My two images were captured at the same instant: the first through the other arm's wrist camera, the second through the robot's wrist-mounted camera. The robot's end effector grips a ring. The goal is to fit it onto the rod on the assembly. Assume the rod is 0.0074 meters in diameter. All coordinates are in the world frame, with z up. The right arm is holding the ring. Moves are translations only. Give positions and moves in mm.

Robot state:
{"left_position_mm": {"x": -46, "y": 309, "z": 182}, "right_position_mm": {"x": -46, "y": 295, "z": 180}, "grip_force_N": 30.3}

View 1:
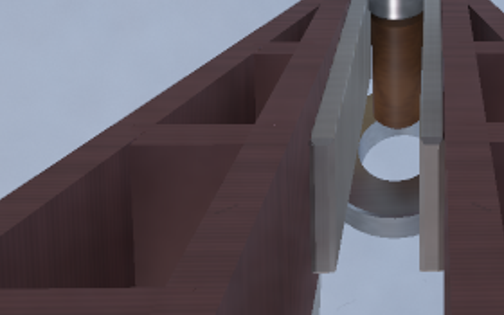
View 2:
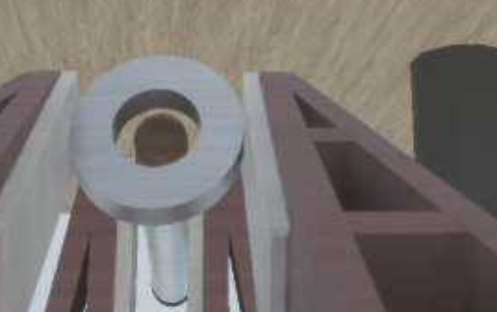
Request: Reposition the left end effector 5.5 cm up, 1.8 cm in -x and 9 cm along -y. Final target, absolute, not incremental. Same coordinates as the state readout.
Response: {"x": -64, "y": 219, "z": 237}
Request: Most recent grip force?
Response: 30.3 N
